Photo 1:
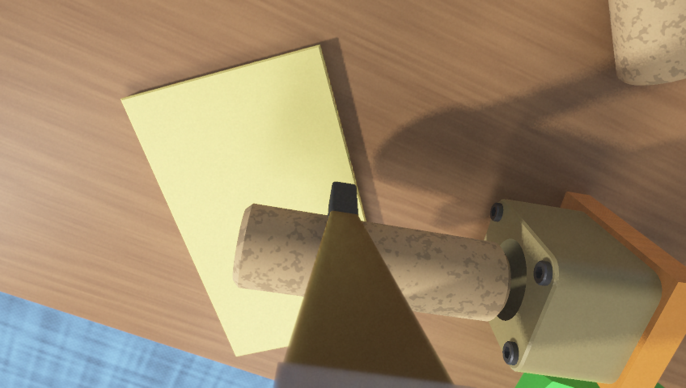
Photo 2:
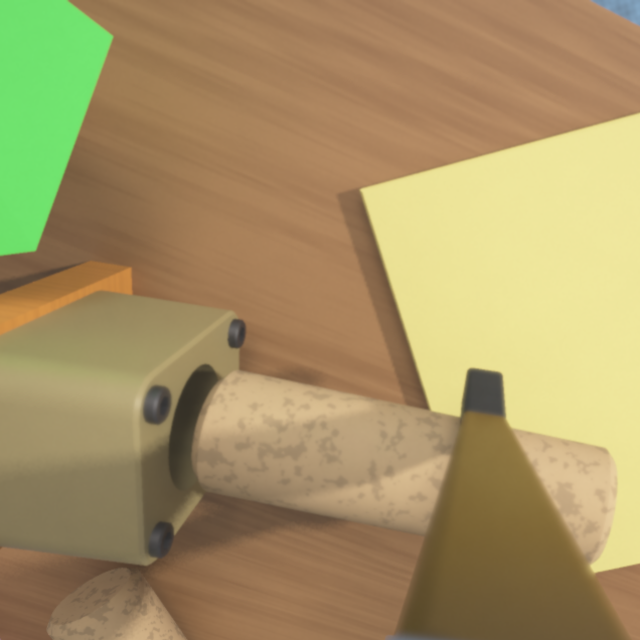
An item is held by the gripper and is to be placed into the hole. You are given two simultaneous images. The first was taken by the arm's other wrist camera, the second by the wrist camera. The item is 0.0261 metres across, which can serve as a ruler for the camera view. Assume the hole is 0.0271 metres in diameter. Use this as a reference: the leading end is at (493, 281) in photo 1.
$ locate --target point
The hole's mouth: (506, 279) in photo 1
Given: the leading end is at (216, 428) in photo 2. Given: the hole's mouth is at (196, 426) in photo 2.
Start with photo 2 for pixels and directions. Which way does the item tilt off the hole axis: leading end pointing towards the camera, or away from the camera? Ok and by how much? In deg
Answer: away, 2°
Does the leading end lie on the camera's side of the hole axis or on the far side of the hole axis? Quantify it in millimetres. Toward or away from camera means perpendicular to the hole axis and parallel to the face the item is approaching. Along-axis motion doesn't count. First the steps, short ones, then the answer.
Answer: Photo 2: leading end at (216, 428), hole at (196, 426)
Photo 1: leading end at (493, 281), hole at (506, 279)
Let g be the gap along the axis, d the offset away from photo 2's camera, and s the offset downward in photo 2
s ≈ -0.2 mm
In photo 2 it looks 3.9 mm out along the axis: 0.94 g + 0.33 d = 3.9
In photo 1 it looks 1.4 mm across the axis (down is positive): -0.86 d - 0.5 s = 1.4
Solving: g = 4.7 mm, d = -1.5 mm
Final answer: camera's side, 1.5 mm
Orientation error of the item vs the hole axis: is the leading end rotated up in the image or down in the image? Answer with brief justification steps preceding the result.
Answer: Leading end at (216, 428)
50 mm back along its center line: (449, 477)
If it were straight, that would be at (451, 462)
The difference has a component of 14.7 px down in the image
At about 4.71 px/mm, that's 14.7 / 4.71 = 3.1 mm
Its tail end leans asin(3.1 / 50) = 4° that way, so its leading end points up in the image
Final answer: up
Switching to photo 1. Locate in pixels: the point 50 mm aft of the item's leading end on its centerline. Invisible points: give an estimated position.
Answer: (345, 259)
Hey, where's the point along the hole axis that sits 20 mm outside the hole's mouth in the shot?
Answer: (448, 270)
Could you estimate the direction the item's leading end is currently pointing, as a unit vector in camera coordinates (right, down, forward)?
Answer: [0.98, 0.16, 0.13]
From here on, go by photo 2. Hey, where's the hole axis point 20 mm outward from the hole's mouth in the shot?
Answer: (291, 440)
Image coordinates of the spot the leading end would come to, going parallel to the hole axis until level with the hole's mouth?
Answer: (194, 425)
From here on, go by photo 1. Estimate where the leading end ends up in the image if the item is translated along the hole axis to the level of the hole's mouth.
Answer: (506, 283)
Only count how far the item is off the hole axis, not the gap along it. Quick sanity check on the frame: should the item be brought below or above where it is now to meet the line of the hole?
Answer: Above
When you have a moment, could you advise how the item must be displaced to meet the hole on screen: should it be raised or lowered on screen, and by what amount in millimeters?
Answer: Raised, 1.4 mm
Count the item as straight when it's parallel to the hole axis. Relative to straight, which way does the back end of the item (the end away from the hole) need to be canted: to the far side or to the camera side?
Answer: Far side
